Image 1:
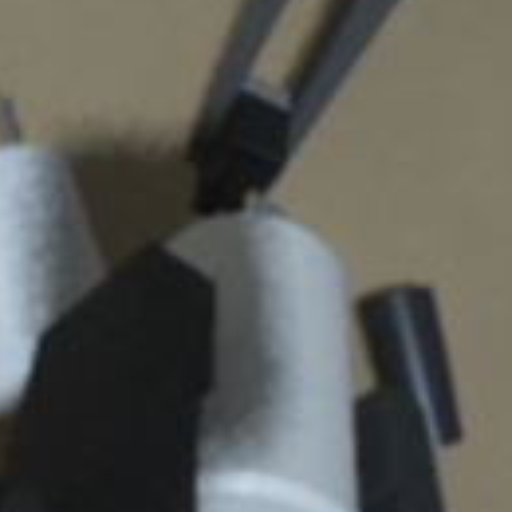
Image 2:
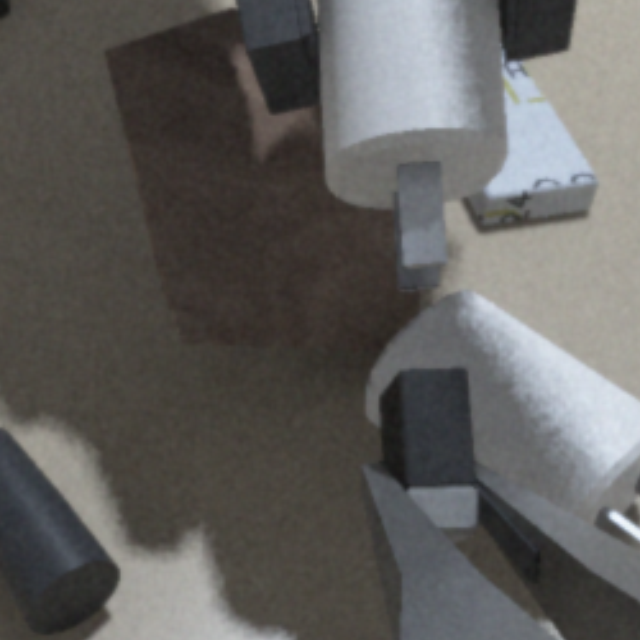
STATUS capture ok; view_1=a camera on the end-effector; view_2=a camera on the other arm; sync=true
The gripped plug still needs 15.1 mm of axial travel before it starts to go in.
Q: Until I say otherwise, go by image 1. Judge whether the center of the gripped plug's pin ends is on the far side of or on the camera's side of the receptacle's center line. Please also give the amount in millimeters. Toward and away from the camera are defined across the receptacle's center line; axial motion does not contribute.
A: 3.9 mm to the camera's side
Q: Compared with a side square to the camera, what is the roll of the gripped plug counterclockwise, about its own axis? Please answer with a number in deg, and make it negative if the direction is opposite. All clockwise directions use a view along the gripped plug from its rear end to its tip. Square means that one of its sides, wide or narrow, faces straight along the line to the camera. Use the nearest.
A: -33
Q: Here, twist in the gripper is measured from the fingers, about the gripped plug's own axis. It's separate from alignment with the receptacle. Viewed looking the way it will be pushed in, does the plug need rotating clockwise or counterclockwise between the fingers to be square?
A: clockwise
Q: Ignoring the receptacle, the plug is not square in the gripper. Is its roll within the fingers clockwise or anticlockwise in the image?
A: Anticlockwise
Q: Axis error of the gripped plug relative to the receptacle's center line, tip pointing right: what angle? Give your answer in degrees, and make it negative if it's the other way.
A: -1
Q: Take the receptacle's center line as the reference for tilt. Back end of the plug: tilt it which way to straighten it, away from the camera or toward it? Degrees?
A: Away from the camera, 2°
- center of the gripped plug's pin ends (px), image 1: (242, 227)
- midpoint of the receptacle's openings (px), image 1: (237, 188)
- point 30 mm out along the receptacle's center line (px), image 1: (224, 309)
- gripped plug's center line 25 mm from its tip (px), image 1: (235, 336)
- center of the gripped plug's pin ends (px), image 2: (421, 278)
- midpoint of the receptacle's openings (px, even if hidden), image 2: (420, 381)
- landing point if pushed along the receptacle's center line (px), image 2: (428, 375)
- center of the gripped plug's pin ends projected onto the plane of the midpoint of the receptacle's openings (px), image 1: (247, 171)
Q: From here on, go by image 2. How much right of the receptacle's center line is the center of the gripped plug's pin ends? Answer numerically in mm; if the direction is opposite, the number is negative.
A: 1.2
